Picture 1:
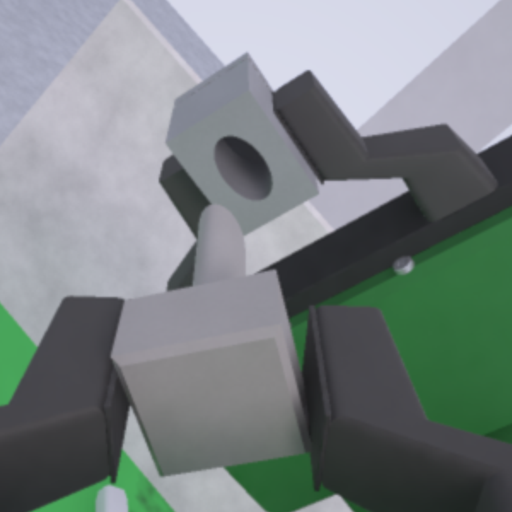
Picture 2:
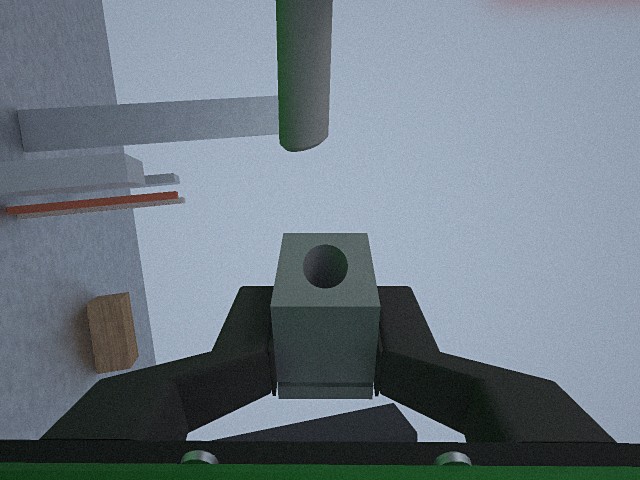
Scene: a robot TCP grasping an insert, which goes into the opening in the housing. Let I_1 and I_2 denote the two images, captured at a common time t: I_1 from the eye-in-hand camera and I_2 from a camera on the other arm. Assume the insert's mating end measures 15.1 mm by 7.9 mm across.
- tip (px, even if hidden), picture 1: [222, 238]
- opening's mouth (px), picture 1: [243, 169]
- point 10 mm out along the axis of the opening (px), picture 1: [243, 190]
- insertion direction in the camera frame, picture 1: [0.02, -0.52, 0.85]
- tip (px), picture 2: [304, 142]
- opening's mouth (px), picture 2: [325, 264]
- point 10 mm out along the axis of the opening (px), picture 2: [325, 225]
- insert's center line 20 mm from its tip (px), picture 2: [305, 24]
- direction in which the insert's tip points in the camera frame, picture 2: [-0.02, 0.88, 0.48]
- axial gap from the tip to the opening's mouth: 27 mm
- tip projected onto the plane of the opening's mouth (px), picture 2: [307, 261]
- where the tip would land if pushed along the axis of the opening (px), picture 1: [225, 173]
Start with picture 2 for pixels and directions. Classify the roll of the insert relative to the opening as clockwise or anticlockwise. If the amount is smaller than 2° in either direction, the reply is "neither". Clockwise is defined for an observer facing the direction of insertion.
clockwise
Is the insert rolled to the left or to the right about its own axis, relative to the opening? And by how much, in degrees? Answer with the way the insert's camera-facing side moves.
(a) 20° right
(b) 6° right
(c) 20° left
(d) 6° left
c
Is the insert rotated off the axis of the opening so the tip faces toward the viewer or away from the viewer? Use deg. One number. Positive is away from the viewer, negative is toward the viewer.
-2
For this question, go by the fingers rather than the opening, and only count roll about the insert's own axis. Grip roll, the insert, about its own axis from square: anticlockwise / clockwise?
anticlockwise
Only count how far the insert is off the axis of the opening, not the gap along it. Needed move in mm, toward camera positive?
1 mm
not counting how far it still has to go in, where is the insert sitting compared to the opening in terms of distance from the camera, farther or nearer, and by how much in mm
farther, 1 mm
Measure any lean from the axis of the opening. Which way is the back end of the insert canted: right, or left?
It's canted right.
